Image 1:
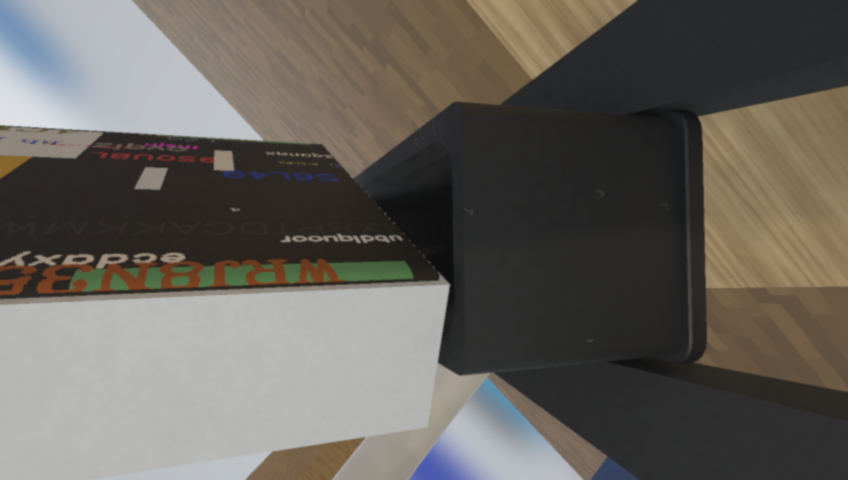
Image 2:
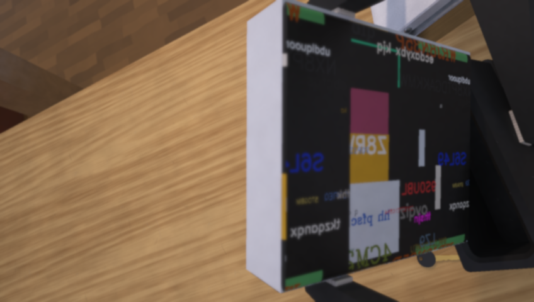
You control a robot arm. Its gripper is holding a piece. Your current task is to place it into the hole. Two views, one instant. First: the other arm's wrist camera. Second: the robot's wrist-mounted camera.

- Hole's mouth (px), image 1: (376,244)
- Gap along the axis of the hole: 5.8 mm
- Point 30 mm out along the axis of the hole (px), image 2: (423,168)
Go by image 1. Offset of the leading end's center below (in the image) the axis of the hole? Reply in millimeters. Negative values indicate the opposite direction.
-0.8
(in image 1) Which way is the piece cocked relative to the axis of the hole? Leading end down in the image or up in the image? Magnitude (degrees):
0°
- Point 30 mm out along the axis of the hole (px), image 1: (234,245)
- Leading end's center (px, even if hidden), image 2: (444,148)
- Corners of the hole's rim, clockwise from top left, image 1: (343,204), (446,148), (449,330), (344,288)
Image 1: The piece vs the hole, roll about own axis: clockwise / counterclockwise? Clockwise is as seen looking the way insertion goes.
Clockwise
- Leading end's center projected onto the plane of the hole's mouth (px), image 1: (385,240)
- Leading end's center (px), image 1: (358,240)
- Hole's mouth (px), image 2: (459,163)
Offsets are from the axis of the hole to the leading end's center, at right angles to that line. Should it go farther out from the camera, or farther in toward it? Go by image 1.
Farther out from the camera, 8.4 mm.
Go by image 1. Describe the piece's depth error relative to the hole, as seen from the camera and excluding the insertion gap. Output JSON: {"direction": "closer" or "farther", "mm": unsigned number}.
{"direction": "closer", "mm": 8.4}
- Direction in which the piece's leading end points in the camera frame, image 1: [0.93, -0.01, 0.37]
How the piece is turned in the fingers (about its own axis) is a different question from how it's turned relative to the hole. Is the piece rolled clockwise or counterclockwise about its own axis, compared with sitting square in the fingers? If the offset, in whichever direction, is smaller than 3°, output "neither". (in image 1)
neither
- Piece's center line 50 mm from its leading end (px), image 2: (375,148)
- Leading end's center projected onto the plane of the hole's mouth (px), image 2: (451,148)
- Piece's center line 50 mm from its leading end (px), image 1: (69,243)
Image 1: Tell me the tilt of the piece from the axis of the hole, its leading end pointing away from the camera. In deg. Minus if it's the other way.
+3
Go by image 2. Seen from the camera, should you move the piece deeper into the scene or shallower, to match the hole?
Shallower
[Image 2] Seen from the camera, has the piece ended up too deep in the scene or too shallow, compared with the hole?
Too deep
